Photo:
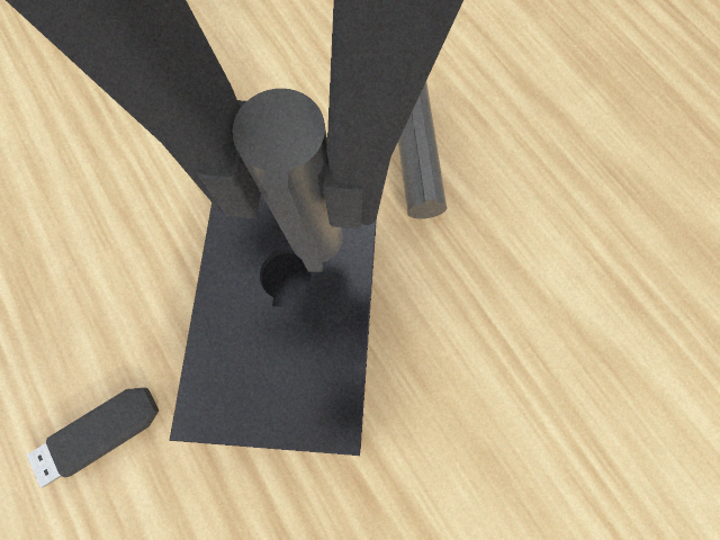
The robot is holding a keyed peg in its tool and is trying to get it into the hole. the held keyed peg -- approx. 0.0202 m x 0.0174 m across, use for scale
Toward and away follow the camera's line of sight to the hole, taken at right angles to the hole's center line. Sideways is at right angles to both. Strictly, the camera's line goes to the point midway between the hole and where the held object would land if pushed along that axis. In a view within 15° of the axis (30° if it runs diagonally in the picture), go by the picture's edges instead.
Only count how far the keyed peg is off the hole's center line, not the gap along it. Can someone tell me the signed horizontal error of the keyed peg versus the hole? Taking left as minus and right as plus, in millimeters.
+15.2 mm

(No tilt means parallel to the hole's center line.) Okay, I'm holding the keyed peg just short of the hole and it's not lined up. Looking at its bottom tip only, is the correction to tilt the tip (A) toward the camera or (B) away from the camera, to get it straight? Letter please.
A

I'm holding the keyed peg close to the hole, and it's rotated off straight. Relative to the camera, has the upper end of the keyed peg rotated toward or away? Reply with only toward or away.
toward

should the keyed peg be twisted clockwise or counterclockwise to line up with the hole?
clockwise
